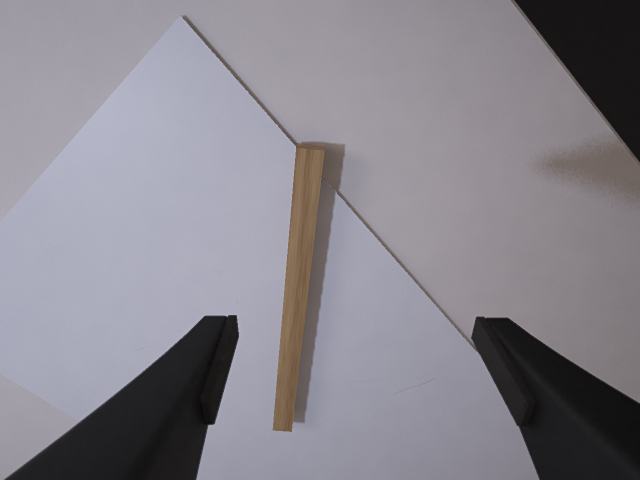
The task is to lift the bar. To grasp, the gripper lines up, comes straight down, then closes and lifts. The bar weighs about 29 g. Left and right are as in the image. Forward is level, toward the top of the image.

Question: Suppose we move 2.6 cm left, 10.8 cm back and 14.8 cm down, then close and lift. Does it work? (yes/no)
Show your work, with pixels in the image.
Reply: Open fingertips: (254, 311) and (338, 312)
Their height above the table: 0.4 cm
Way in: clear.
The fingers overlap it by 0.8 cm from their tips.
Width at the pads: 1.6 cm
Once gripped, the pads press on it about 5° from head-on.
Weight: about 29 g
Center of mass: (294, 312), 0.0 cm horizontally from the middle of where it's gripped
The pads can hold that.
Answer: yes

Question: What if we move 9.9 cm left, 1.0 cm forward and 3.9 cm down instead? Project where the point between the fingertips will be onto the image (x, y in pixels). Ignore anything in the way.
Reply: (53, 227)

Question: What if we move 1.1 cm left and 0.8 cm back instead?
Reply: (314, 348)

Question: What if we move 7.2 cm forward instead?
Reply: (372, 1)

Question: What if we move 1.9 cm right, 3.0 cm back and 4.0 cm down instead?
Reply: (394, 319)
